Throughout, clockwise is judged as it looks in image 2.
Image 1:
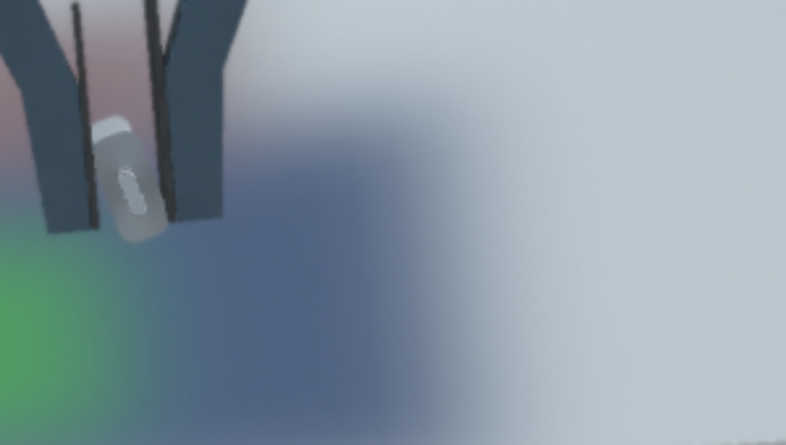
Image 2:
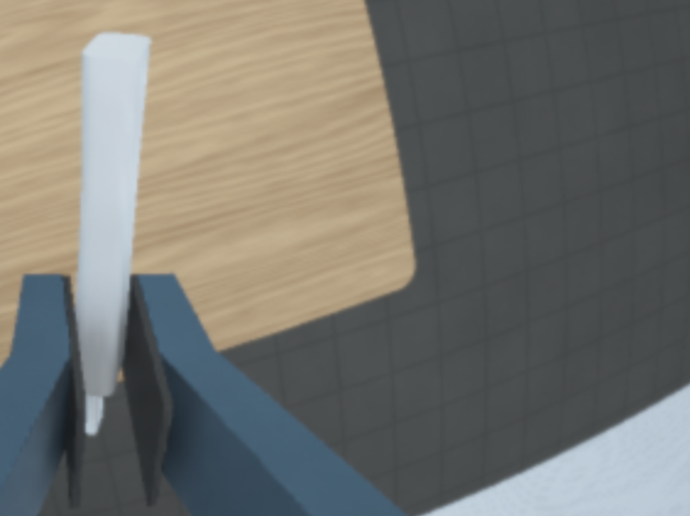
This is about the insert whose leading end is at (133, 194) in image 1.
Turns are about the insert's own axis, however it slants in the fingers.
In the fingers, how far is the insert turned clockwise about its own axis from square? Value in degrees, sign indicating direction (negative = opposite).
+15.6
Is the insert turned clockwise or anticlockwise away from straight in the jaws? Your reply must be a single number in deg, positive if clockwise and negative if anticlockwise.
+15.6
